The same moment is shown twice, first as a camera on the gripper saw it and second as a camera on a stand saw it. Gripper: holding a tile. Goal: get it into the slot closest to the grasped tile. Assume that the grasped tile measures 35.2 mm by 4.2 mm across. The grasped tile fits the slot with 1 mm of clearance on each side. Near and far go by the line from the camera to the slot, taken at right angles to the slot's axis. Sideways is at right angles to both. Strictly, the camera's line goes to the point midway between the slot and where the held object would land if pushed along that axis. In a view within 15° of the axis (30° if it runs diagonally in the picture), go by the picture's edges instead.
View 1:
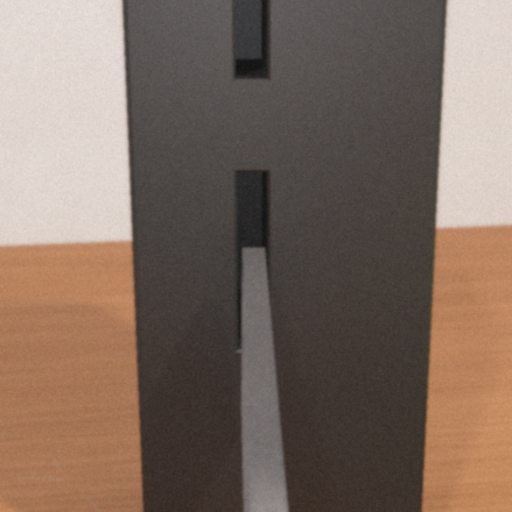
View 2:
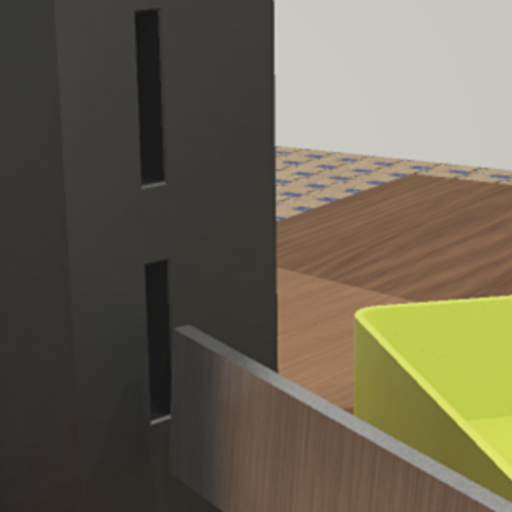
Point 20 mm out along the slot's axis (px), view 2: x=216, y=367

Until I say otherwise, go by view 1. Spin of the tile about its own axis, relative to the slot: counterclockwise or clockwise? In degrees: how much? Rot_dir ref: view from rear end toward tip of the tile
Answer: 1° clockwise
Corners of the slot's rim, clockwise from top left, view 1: x=236, y=172, x=268, y=172, x=268, y=350, x=238, y=350
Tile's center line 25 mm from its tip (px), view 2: x=251, y=446
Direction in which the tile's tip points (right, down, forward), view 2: [-0.56, -0.26, 0.78]
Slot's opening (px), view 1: x=252, y=263
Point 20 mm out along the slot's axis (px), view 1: x=255, y=298

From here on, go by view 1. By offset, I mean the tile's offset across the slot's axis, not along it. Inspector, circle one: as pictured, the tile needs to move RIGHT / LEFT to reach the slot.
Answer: Right

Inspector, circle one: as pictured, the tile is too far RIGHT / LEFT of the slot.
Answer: Left

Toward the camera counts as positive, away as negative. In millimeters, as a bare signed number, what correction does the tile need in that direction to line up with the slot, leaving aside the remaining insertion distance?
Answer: 12
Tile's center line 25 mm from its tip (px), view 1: x=255, y=397
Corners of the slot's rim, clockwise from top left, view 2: x=146, y=265, x=168, y=260, x=173, y=414, x=152, y=422
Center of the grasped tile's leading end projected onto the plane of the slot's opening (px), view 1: x=251, y=318
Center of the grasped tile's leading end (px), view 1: x=252, y=330

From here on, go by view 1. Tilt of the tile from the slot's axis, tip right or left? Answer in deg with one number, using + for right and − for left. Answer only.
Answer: 0
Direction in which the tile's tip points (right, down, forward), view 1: [0.00, -0.37, 0.93]
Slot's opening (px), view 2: x=160, y=342
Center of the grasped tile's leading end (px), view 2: x=178, y=398

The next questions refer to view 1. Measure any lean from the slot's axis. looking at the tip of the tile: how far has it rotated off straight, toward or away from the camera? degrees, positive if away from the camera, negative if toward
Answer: -5°

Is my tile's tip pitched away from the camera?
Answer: No.
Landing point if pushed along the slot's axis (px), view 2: x=161, y=390

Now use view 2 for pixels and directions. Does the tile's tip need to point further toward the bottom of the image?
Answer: Yes

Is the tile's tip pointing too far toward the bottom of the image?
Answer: No
